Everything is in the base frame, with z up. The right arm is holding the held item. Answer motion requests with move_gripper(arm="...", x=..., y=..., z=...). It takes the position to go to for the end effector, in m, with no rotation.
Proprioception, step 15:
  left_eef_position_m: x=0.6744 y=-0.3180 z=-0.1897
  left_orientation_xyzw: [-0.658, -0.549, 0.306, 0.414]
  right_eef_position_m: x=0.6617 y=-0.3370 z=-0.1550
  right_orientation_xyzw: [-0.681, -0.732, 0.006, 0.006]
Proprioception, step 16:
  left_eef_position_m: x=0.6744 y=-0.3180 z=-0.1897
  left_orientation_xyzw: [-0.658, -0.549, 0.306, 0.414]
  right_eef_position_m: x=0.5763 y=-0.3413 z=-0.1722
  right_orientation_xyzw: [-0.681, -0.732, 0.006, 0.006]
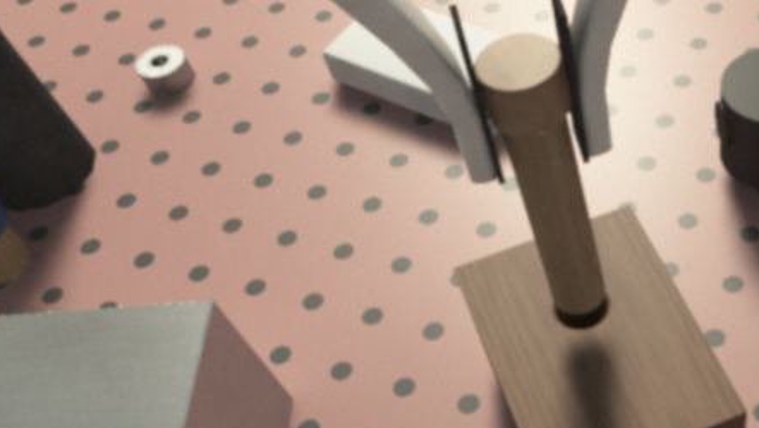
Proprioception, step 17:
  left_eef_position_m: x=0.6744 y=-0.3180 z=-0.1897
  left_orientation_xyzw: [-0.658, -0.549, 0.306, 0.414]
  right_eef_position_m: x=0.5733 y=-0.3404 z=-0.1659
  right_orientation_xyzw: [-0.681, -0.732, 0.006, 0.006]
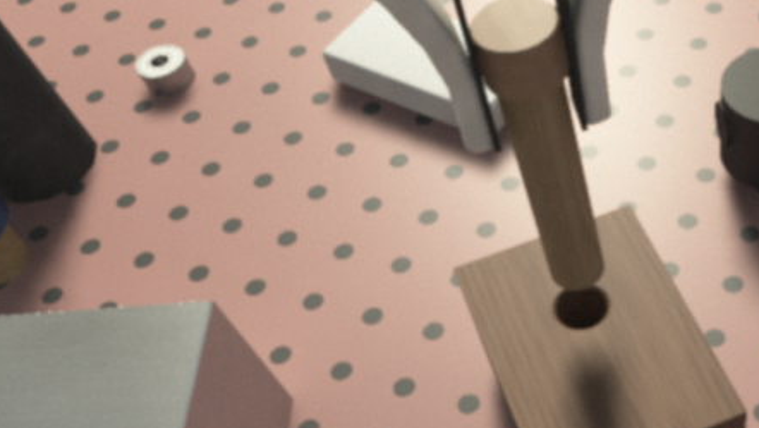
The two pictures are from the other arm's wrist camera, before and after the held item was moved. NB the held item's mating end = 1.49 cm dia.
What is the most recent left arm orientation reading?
[-0.658, -0.549, 0.306, 0.414]
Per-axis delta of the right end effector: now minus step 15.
x=-0.0884 y=-0.0034 z=-0.0109
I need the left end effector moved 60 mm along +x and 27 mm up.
move_gripper(arm="left", x=0.7344, y=-0.3180, z=-0.1627)
